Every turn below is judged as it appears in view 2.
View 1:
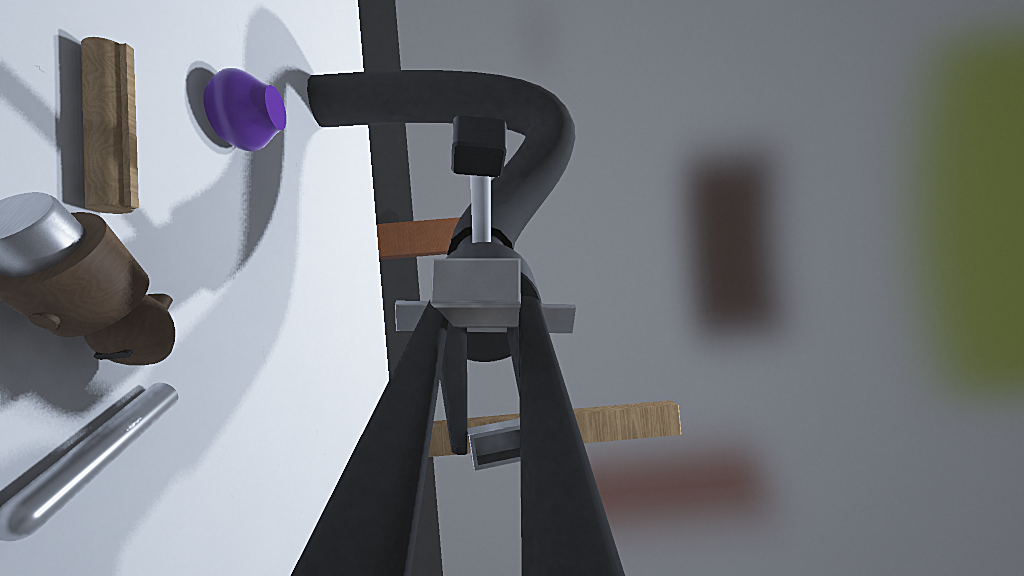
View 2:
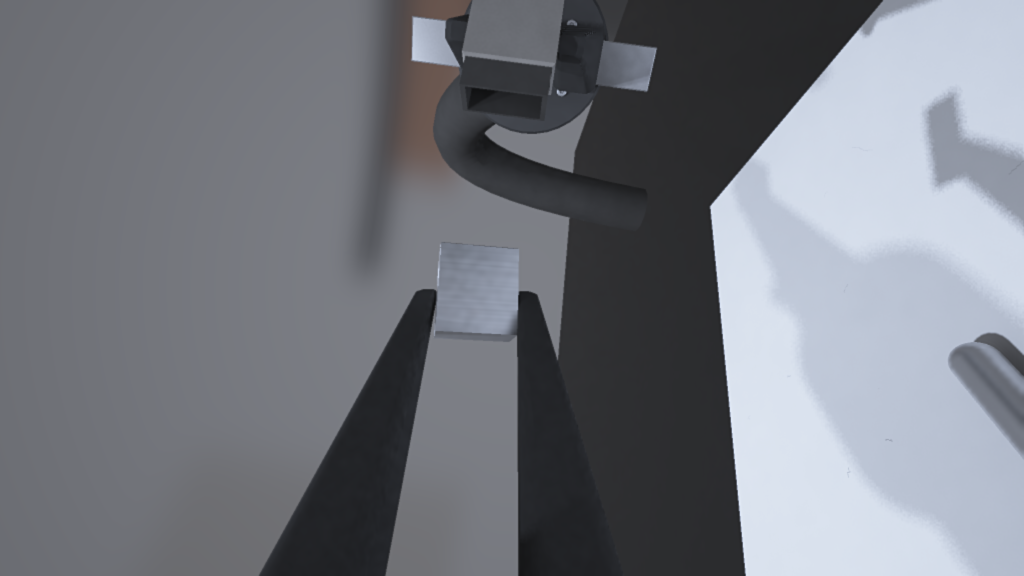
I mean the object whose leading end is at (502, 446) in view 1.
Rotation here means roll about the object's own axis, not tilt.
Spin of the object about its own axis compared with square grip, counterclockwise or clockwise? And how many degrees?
clockwise, 10 degrees
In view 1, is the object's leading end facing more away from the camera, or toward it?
toward
